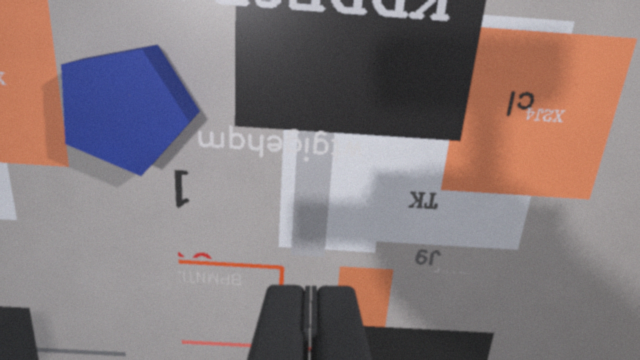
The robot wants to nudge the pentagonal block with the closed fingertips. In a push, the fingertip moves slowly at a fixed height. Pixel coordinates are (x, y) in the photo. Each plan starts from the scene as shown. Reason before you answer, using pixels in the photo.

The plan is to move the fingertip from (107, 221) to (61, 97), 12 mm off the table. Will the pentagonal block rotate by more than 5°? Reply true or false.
Center of mass: (128, 107)
Looking along the push, its line passes 31 mm left of the center of mass.
Pushing on the left turns it clockwise.
Answer: true

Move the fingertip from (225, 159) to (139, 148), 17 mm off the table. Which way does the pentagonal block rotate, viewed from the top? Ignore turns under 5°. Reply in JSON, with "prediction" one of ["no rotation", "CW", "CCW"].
Center of mass: (128, 107)
Looking along the push, its line passes 19 mm left of the center of mass.
Pushing on the left turns it clockwise.
Answer: {"prediction": "CW"}

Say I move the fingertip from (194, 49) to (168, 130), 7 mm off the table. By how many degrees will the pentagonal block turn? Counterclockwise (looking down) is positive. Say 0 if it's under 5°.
Center of mass: (128, 107)
Looking along the push, its line passes 21 mm left of the center of mass.
Pushing on the left turns it clockwise.
Answer: -31
